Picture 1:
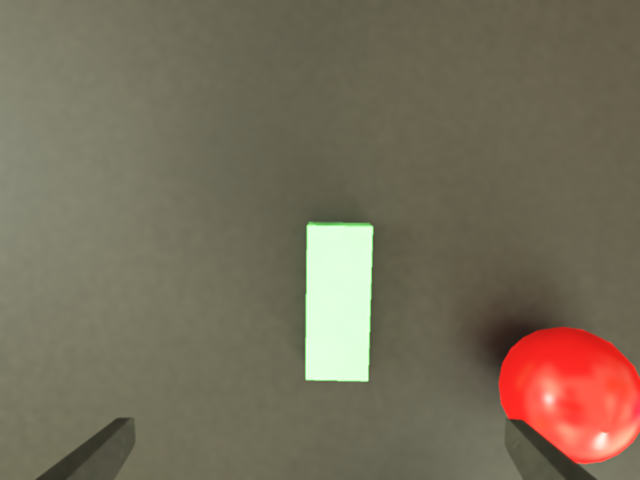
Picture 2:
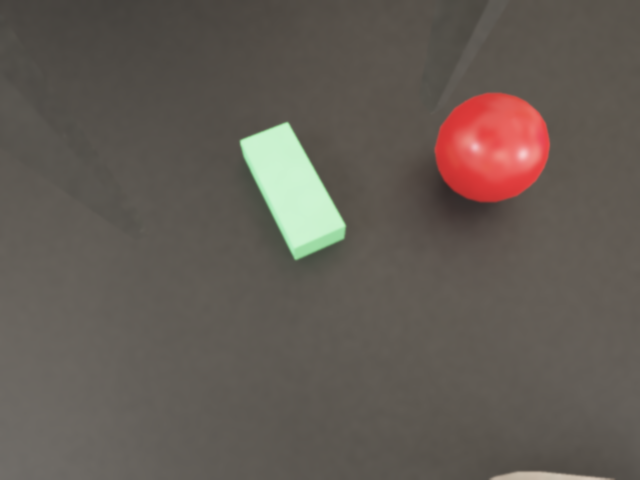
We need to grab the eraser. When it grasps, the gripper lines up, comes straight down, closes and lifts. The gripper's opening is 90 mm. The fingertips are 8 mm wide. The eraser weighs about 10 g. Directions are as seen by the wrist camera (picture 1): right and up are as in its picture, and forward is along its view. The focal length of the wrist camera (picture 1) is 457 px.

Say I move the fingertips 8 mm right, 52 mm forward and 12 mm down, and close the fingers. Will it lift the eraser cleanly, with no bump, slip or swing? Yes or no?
No
